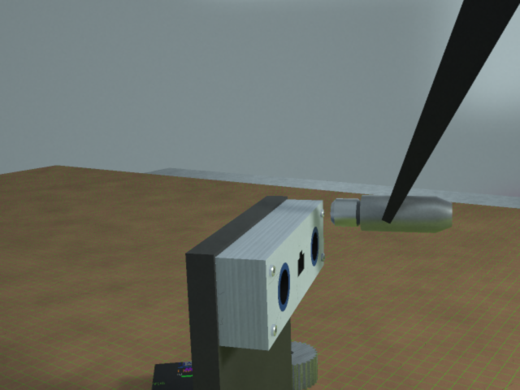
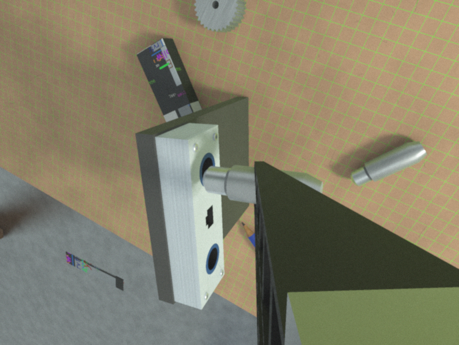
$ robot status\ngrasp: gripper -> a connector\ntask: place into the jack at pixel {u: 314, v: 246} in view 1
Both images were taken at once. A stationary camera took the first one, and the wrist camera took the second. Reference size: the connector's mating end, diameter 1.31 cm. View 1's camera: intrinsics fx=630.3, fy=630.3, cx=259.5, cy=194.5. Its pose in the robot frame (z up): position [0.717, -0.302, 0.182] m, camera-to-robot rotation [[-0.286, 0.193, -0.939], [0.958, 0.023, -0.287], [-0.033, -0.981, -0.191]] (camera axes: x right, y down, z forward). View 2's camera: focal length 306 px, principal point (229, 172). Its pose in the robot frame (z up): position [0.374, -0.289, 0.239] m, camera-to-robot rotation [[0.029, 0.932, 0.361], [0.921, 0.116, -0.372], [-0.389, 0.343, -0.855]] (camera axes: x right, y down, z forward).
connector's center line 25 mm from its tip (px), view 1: (386, 213)
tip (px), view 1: (332, 212)
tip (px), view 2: (207, 178)
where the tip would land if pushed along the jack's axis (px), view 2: (192, 176)

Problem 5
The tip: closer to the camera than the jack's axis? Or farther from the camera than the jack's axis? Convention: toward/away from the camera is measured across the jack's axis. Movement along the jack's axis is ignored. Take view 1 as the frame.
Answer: closer

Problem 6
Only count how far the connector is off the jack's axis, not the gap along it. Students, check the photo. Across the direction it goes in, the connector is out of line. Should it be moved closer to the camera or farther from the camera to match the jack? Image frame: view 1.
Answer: Farther
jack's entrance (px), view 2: (207, 169)
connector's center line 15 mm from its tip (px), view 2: (235, 182)

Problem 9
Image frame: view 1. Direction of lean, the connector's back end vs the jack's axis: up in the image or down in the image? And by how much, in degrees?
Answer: 0.5 deg up
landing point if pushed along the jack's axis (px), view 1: (315, 211)
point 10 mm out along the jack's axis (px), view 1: (335, 247)
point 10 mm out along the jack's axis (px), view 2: (224, 171)
